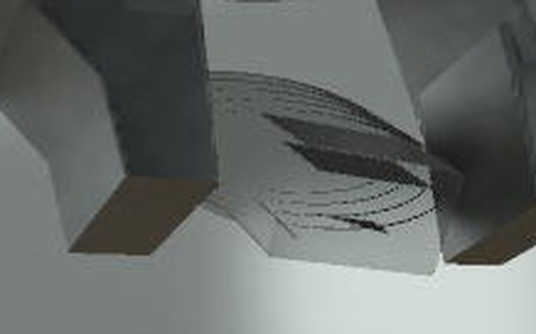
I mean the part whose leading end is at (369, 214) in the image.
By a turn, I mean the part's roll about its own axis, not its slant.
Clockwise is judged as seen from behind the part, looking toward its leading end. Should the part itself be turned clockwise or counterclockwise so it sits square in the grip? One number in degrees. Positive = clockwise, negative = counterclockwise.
5
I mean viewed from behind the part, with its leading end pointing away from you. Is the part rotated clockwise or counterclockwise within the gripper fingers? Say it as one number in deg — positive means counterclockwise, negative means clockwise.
5
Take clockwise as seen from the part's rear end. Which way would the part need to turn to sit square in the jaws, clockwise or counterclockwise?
Clockwise
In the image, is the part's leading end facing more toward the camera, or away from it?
Toward
